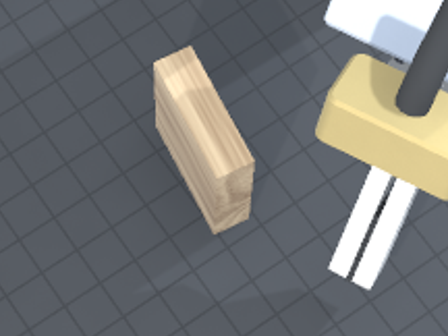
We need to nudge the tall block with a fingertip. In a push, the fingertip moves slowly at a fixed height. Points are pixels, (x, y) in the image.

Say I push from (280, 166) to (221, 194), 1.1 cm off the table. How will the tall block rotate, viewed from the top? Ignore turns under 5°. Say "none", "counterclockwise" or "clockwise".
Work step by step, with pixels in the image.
In the image, it goes mostly left.
The center of mass is at (202, 142). Projected to the push's height, it's at (202, 163).
The push's line passes below the center of mass.
Pushing left, below the center of mass, turns it clockwise.
Answer: clockwise
